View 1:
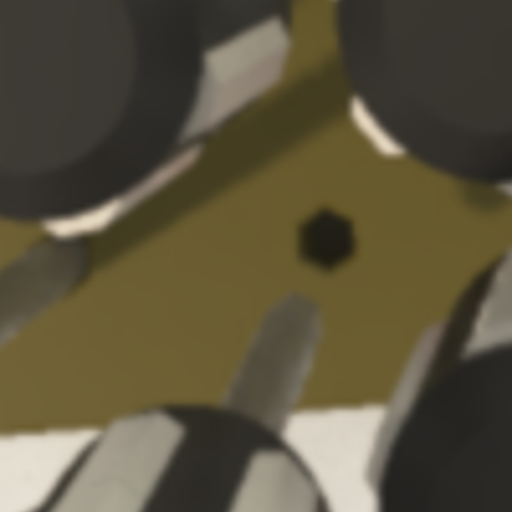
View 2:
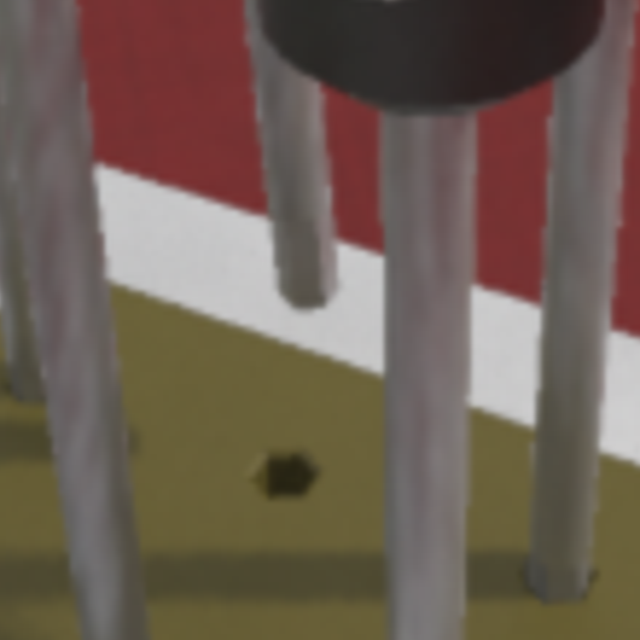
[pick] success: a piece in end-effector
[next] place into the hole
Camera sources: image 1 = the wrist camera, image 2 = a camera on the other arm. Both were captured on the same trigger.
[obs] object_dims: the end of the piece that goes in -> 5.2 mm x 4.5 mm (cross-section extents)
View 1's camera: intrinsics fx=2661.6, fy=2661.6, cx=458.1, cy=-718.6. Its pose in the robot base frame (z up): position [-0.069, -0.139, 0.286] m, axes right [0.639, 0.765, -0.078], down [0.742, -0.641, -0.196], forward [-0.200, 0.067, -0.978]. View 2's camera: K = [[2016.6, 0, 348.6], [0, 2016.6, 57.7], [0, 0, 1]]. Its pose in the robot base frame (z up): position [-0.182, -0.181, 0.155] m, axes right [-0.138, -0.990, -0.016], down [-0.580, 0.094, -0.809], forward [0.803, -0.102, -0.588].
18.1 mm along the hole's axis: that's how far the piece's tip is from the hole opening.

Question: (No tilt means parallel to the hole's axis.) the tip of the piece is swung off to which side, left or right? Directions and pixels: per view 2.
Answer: right
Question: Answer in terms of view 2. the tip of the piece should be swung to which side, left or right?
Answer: left
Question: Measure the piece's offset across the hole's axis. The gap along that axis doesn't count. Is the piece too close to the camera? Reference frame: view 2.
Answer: No.
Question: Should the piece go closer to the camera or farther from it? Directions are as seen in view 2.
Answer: Closer
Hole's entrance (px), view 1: (328, 239)
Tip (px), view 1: (295, 321)
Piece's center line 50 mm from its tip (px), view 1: (238, 449)
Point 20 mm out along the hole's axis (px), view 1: (299, 275)
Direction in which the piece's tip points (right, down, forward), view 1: [0.02, 0.20, 0.98]
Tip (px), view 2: (309, 294)
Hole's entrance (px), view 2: (284, 472)
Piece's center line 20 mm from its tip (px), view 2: (288, 102)
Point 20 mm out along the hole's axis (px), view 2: (275, 305)
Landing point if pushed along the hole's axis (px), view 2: (315, 444)
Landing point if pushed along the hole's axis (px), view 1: (321, 285)
